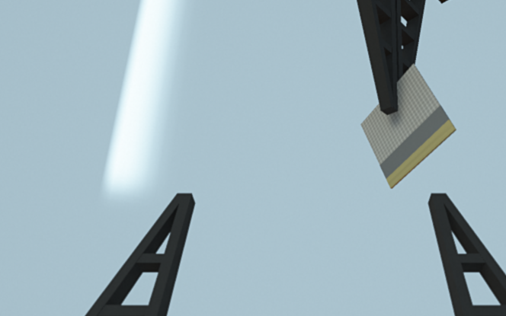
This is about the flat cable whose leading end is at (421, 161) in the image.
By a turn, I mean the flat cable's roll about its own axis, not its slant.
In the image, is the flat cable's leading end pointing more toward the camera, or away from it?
toward

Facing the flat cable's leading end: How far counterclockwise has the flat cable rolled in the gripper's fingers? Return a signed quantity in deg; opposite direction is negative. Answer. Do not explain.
9

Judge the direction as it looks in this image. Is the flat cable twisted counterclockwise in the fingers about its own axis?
yes
